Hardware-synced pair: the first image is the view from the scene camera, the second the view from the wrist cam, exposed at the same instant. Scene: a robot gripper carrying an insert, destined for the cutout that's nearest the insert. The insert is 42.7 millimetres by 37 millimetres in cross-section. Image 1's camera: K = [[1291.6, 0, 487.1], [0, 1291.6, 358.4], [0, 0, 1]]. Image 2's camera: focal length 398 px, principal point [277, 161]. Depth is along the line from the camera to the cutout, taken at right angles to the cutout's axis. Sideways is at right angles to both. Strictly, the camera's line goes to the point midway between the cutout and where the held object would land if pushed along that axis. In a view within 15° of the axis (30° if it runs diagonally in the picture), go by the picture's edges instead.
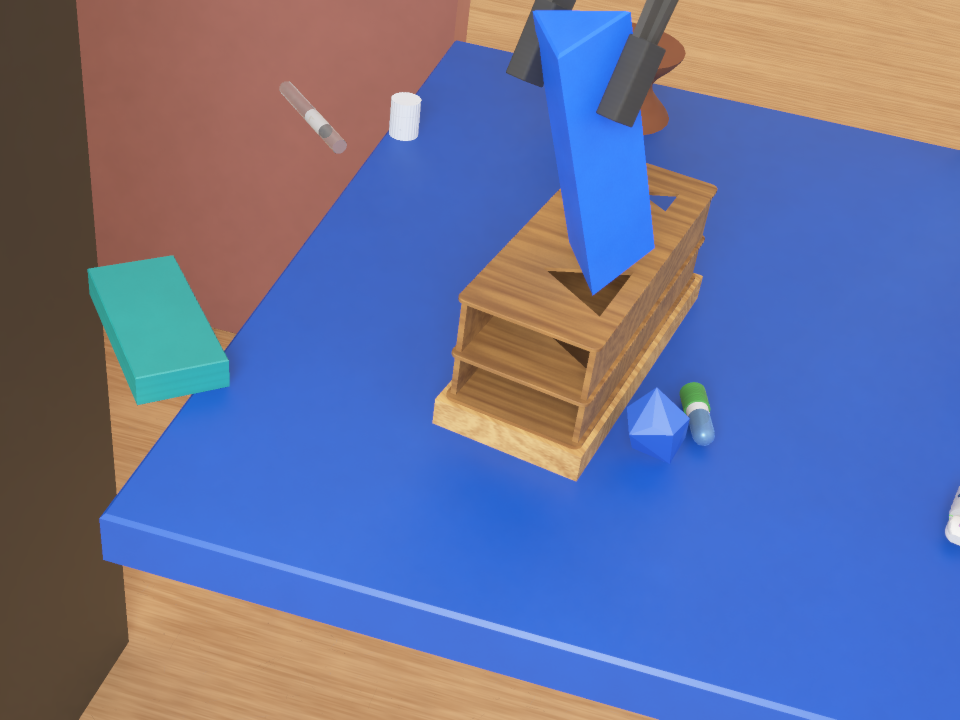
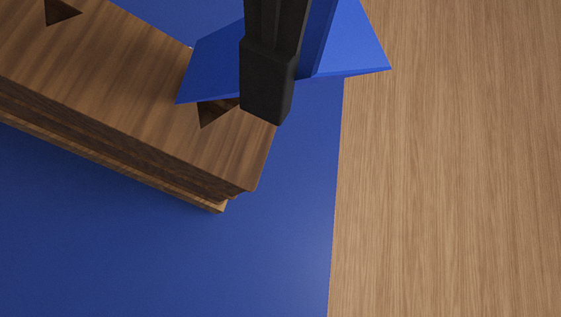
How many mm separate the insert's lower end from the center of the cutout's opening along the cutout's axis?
6.4 mm

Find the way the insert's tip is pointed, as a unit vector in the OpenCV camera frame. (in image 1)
[0.17, 0.71, 0.68]

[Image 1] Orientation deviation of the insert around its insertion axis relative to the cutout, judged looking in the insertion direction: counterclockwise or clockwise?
clockwise

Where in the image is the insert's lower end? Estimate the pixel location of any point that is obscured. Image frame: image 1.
[605, 263]

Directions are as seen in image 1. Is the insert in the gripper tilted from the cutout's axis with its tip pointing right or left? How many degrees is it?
right, 14.6°

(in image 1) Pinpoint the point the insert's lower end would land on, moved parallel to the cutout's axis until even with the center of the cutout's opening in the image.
[603, 274]

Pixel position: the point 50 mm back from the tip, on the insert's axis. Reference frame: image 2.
[242, 69]

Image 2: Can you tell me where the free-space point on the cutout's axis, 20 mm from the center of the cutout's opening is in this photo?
[226, 83]

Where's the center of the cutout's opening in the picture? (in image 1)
[592, 284]

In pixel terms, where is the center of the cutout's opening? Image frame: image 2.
[214, 95]

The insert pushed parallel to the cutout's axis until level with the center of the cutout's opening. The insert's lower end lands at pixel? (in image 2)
[199, 85]

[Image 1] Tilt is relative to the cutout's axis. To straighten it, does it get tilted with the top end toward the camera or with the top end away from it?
Top away

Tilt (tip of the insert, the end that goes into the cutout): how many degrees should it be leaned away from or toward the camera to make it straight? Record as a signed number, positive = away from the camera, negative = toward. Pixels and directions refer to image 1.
-9.1°

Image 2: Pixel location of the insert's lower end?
[202, 81]

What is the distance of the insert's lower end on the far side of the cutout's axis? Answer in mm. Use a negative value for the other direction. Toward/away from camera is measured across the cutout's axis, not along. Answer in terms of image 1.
10.9

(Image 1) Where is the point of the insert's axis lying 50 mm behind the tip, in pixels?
[594, 179]
